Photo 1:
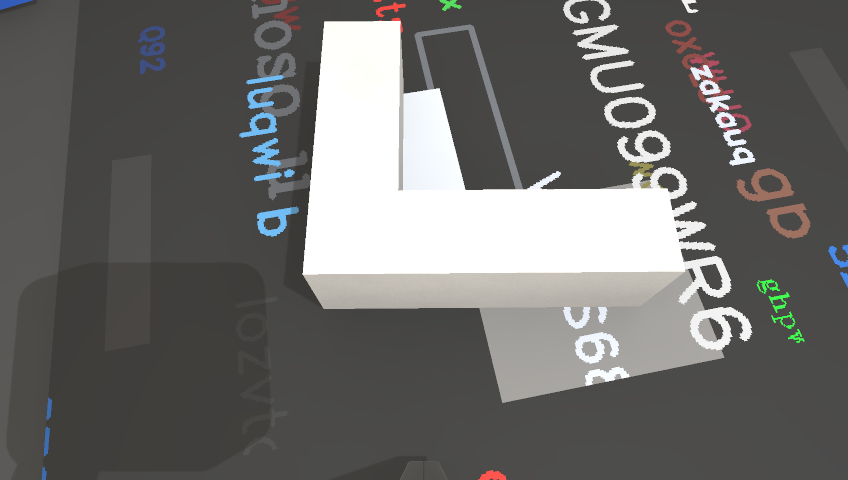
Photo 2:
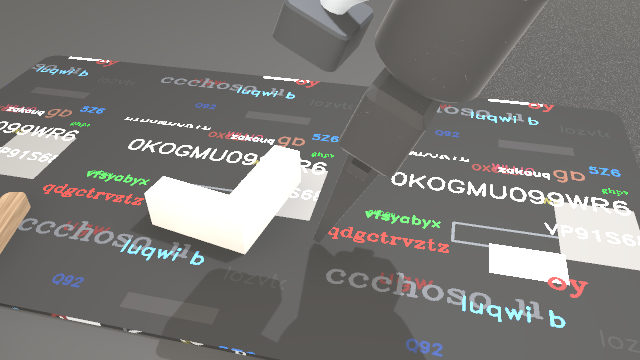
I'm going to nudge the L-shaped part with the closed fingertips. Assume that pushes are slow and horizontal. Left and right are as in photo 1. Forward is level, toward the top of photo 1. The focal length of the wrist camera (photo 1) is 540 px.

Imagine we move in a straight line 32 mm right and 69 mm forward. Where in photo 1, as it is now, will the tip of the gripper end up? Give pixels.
(533, 216)

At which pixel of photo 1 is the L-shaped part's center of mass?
(435, 202)

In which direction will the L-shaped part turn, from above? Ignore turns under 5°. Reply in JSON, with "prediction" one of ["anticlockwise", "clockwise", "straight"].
{"prediction": "anticlockwise"}
